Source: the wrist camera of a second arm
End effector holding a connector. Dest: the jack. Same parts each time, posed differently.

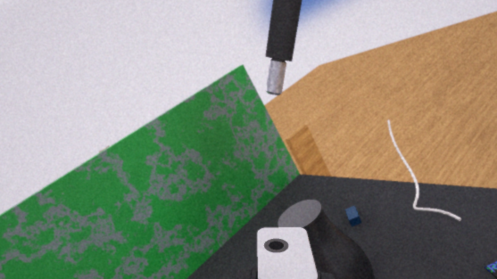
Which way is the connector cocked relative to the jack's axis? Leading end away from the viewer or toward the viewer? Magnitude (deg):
toward, 6°
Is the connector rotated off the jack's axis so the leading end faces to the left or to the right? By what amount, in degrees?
left, 8°
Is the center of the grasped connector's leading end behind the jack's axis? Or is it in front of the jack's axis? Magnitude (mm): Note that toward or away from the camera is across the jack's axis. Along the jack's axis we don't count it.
behind, 1.7 mm
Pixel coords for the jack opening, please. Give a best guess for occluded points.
(276, 245)
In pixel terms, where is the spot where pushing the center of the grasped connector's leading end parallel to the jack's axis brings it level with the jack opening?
(271, 242)
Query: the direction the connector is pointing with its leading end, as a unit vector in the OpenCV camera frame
[-0.17, 0.93, 0.34]

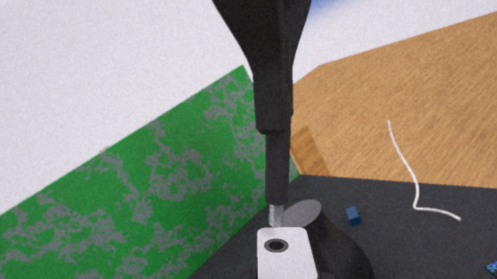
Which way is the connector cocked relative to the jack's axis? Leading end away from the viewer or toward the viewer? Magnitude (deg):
0°
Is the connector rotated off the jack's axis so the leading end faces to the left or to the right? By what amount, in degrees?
0°
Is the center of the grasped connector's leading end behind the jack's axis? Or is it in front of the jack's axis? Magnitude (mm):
0.0 mm
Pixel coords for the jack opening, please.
(276, 245)
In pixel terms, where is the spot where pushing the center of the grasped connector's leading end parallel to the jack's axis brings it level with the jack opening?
(275, 245)
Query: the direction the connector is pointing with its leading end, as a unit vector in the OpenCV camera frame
[-0.03, 0.90, 0.44]

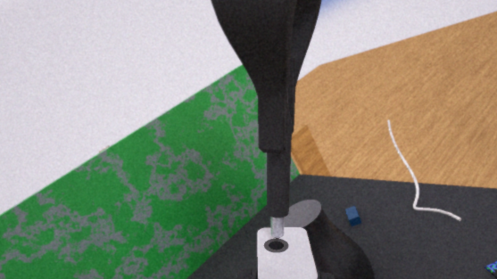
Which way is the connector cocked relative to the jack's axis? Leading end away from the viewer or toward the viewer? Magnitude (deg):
away, 1°
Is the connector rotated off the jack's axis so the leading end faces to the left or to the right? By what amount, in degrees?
0°
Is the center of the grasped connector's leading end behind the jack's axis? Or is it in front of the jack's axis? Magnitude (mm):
behind, 2.9 mm
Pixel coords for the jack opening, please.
(276, 245)
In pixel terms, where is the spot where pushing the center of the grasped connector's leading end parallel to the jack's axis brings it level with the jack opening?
(277, 241)
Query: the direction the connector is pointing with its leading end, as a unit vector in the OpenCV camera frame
[-0.03, 0.89, 0.45]

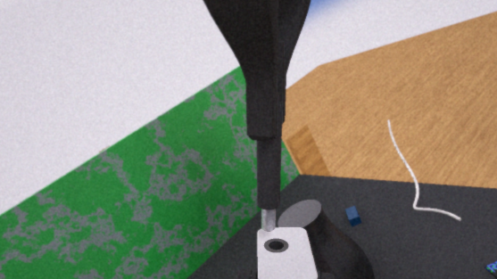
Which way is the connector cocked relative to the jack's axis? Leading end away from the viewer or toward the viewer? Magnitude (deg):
0°
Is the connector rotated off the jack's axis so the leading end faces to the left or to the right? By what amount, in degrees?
0°
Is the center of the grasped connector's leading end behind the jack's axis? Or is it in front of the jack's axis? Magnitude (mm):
behind, 0.7 mm
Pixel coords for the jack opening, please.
(276, 245)
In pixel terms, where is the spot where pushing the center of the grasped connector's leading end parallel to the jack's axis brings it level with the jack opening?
(268, 244)
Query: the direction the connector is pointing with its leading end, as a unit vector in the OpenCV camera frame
[-0.03, 0.90, 0.44]

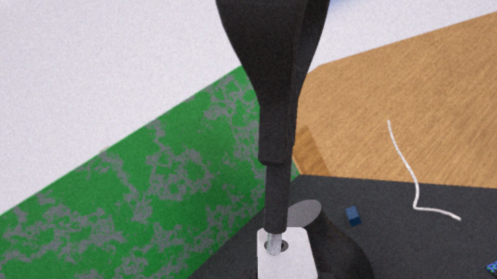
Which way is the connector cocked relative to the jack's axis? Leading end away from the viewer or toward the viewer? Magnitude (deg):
toward, 2°
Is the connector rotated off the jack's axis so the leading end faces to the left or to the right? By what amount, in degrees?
left, 2°
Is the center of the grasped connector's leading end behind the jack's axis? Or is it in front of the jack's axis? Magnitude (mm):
in front, 5.3 mm
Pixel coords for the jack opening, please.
(276, 245)
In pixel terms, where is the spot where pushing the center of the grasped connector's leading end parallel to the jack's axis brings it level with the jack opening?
(273, 253)
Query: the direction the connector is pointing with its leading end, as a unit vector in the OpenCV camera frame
[-0.06, 0.91, 0.41]

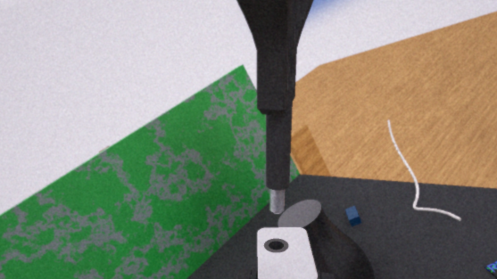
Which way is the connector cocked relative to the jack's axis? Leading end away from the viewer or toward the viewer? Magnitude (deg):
0°
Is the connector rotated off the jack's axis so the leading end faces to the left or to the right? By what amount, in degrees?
0°
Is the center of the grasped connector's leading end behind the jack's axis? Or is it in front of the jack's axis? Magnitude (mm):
0.0 mm
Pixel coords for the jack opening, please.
(276, 245)
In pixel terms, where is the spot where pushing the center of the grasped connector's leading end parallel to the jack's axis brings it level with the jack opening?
(276, 245)
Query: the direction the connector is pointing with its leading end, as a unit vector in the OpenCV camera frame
[-0.03, 0.90, 0.44]

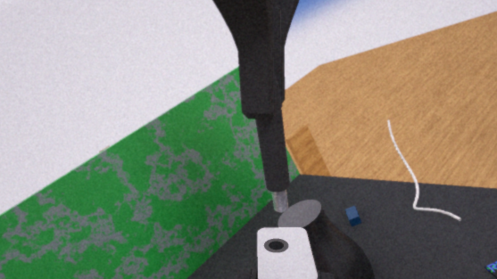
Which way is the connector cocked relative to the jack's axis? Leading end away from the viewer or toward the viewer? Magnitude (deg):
away, 9°
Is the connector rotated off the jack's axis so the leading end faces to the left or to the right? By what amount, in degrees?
right, 8°
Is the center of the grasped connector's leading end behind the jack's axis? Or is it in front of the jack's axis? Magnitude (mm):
in front, 0.3 mm
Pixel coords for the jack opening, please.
(276, 245)
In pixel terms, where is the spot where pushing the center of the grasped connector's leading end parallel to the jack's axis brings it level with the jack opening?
(280, 246)
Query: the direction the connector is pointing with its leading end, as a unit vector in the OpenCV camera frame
[0.10, 0.82, 0.57]

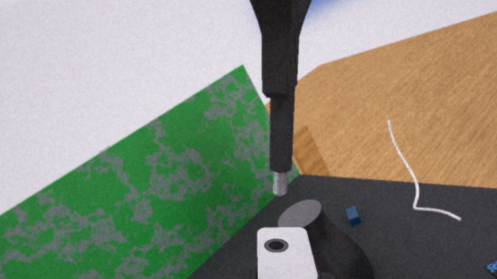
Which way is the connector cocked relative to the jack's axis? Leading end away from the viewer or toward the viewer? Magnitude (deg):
0°
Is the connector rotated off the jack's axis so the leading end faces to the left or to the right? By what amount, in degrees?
0°
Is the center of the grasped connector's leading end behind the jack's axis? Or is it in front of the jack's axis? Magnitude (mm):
behind, 8.1 mm
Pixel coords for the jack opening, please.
(276, 245)
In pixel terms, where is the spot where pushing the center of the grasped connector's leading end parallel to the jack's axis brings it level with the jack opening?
(278, 234)
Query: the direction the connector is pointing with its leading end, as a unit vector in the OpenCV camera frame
[-0.03, 0.90, 0.44]
